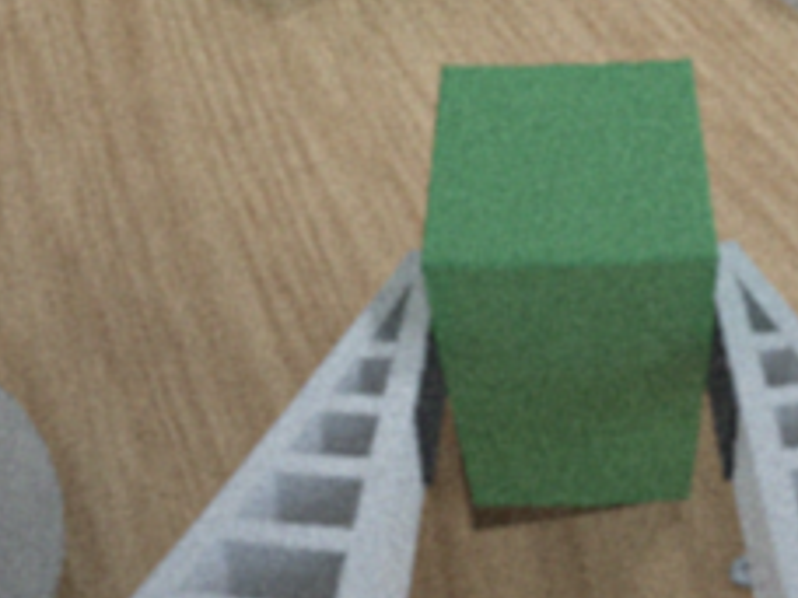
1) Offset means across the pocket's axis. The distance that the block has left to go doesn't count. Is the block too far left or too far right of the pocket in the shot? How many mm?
Right, 3.5 mm
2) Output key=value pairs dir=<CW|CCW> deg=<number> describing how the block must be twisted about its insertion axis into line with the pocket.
dir=CCW deg=10
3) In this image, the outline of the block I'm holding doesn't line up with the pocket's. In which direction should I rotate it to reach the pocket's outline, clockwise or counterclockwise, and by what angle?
Counterclockwise, 10°.
